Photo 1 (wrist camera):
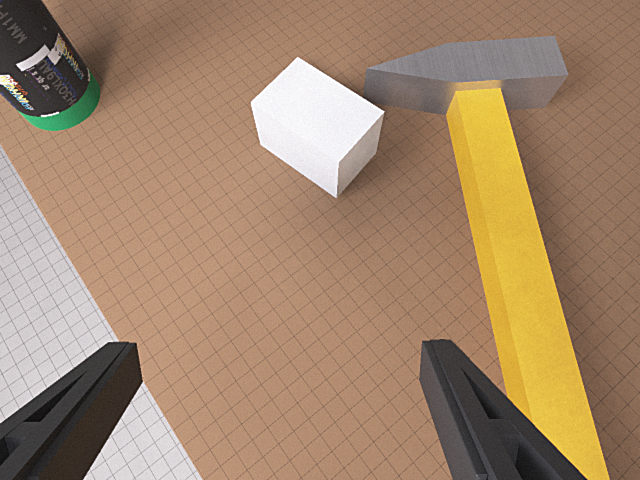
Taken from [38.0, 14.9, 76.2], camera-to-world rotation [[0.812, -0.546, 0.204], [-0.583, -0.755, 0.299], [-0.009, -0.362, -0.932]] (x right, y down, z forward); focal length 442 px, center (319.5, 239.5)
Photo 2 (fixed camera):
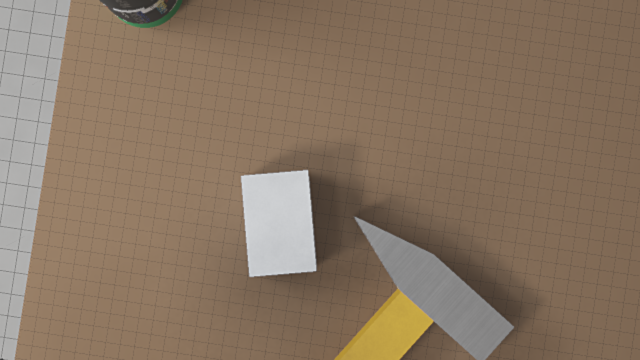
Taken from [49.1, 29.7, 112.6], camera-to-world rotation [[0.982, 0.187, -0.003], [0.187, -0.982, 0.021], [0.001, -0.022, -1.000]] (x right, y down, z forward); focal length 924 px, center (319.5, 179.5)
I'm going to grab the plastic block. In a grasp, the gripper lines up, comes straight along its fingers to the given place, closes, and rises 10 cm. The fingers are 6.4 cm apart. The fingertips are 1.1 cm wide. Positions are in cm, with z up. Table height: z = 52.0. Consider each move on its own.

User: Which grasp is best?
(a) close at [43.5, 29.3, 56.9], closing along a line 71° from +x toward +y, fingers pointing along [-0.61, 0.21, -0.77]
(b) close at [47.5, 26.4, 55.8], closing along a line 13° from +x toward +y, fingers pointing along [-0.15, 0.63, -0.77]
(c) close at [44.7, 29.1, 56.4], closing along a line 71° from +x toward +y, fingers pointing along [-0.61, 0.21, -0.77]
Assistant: (b)

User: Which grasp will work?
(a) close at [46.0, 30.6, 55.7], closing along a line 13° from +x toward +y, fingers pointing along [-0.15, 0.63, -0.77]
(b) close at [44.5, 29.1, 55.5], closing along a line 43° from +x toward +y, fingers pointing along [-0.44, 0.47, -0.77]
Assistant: (a)

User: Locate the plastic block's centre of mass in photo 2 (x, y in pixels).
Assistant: [280, 222]

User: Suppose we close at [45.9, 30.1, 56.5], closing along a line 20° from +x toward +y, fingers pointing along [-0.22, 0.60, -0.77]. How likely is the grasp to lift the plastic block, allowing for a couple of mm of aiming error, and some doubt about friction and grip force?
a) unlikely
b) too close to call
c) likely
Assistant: b

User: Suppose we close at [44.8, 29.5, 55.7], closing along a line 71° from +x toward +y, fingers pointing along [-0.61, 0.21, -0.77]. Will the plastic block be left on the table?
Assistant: Yes

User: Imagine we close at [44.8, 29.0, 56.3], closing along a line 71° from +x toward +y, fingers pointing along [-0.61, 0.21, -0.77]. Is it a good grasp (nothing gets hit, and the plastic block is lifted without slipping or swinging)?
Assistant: No.

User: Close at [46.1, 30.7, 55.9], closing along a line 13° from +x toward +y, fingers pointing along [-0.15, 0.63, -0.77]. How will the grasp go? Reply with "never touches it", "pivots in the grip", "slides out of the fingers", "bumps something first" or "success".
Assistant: success

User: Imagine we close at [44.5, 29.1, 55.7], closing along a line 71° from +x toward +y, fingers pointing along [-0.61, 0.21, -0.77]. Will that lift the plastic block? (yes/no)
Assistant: no

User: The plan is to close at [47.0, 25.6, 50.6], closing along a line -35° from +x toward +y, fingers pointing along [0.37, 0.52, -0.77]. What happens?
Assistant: A finger hits the table on the way in.

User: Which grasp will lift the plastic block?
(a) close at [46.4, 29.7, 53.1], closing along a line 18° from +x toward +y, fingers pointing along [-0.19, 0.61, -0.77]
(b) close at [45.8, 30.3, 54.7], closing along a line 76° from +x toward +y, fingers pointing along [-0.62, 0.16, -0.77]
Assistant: (a)
